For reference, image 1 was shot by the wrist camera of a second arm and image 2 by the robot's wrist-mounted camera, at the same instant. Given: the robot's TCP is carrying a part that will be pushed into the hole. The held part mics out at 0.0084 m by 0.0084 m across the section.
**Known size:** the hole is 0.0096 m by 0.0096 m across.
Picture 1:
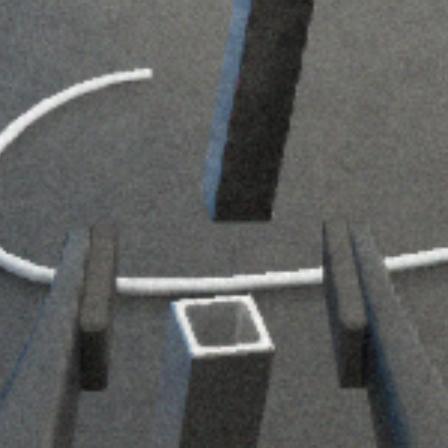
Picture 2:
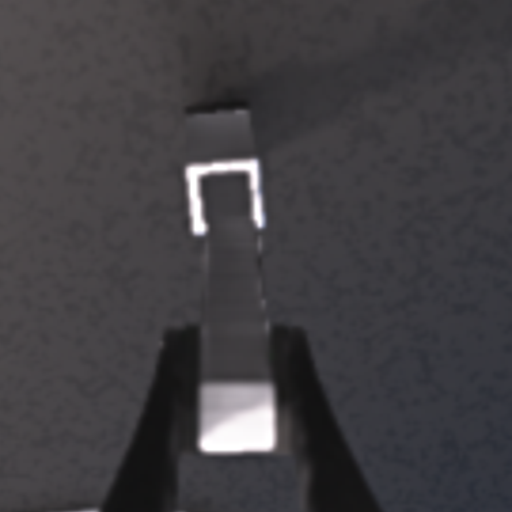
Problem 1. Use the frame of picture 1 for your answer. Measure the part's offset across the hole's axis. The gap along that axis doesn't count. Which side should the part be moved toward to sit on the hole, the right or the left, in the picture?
right
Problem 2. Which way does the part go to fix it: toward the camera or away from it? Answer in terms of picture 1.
Toward the camera, 1.8 mm.
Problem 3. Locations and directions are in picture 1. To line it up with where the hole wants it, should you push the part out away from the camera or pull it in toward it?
Pull in
